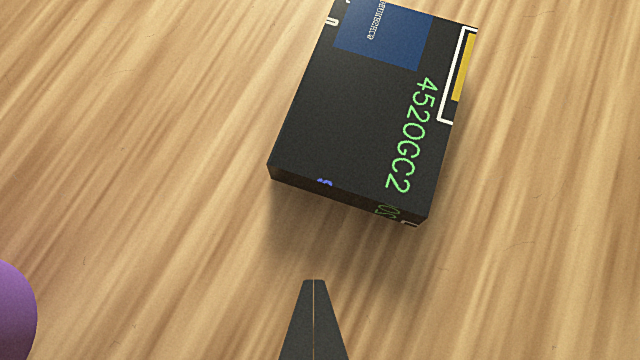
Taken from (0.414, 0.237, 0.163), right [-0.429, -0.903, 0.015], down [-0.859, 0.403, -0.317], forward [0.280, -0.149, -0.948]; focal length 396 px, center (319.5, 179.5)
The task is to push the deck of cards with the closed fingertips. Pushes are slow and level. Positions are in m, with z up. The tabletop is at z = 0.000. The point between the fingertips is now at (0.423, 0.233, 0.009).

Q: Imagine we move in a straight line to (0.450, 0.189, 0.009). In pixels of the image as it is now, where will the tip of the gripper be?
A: (382, 174)

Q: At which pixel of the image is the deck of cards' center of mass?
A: (375, 102)

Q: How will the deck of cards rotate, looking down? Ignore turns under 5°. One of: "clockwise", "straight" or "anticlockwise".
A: anticlockwise
